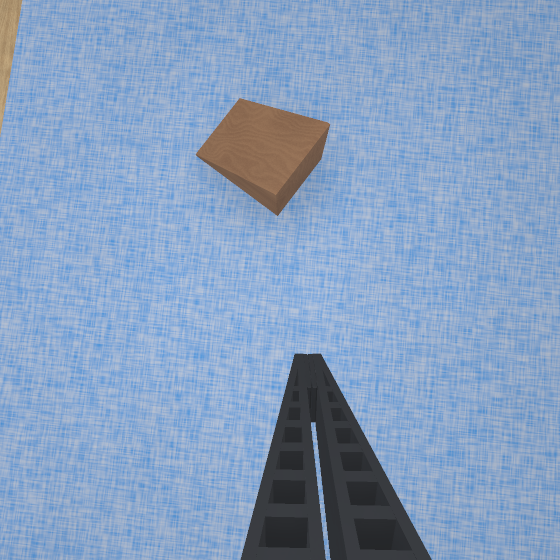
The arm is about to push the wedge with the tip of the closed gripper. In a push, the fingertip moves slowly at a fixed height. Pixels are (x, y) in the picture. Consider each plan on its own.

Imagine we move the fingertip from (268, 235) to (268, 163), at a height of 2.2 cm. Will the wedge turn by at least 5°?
Yes.

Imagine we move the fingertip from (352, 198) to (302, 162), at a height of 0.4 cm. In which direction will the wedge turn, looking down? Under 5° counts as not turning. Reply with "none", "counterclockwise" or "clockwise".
counterclockwise

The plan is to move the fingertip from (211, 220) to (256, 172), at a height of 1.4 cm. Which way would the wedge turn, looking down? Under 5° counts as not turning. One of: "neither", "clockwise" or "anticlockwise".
neither

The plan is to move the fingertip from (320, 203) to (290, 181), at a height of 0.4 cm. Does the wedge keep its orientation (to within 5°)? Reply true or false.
true
